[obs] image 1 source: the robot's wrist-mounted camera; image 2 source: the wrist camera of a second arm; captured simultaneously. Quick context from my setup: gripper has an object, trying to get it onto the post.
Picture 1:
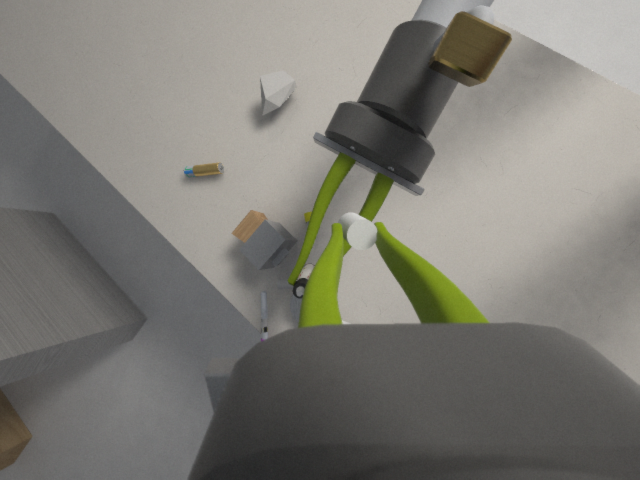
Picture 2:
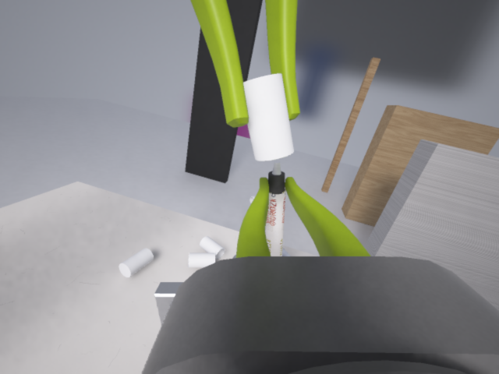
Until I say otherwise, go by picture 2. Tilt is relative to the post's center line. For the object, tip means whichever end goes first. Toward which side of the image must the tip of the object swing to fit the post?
Left

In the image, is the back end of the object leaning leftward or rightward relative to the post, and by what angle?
Leftward, 12°

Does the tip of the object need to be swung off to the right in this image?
No.

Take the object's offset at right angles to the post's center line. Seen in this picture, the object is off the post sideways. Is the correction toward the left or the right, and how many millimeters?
Toward the right, 1.9 mm

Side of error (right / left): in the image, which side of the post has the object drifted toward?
Left

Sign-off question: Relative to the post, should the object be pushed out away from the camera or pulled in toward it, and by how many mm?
Out away from the camera, 70.2 mm

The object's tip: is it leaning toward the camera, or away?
toward

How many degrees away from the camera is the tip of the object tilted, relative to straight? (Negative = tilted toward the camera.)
-3°

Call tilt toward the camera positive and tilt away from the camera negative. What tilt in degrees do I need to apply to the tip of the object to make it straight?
-3°
